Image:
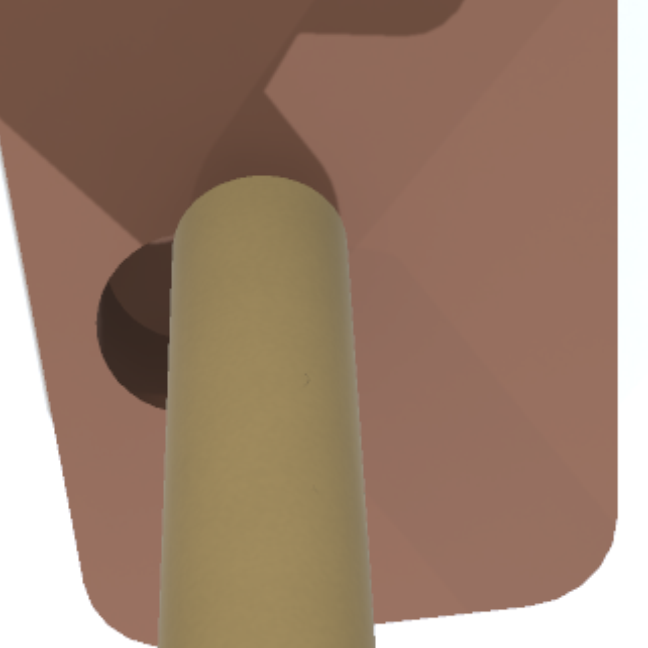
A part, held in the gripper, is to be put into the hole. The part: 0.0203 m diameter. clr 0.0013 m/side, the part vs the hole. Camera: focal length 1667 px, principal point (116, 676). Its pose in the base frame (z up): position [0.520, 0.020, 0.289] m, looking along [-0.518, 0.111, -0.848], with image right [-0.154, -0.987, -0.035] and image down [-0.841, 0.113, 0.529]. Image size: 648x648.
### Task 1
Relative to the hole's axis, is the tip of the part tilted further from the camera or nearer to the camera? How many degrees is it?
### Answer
Nearer, 19 degrees

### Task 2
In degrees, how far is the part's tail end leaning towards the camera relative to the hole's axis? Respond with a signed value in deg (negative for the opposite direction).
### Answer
-19

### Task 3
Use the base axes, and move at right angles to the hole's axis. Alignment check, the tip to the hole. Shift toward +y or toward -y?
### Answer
+y

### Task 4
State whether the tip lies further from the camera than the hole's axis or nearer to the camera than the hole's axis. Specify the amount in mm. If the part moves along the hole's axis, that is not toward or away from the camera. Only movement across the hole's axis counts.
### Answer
Nearer, 9.8 mm

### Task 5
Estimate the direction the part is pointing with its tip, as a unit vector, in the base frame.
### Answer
[0.32, -0.06, -0.95]

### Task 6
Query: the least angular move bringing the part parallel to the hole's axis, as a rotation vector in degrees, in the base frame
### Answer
[4, 19, 0]

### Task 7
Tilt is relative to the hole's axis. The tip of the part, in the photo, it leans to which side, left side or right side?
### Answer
right

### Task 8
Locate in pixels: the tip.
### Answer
(259, 250)

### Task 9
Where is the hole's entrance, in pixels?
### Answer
(189, 325)

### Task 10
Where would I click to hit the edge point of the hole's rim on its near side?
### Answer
(183, 233)

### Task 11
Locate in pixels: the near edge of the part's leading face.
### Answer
(255, 176)

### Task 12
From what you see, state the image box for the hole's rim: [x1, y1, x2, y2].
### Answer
[96, 233, 283, 413]

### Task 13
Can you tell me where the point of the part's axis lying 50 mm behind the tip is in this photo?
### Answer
(264, 565)

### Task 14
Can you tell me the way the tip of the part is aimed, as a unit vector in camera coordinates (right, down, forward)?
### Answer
[0.04, -0.78, 0.63]

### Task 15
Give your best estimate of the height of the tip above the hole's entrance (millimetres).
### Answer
3.5 mm

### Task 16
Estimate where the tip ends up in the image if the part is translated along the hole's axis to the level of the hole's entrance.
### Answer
(258, 241)
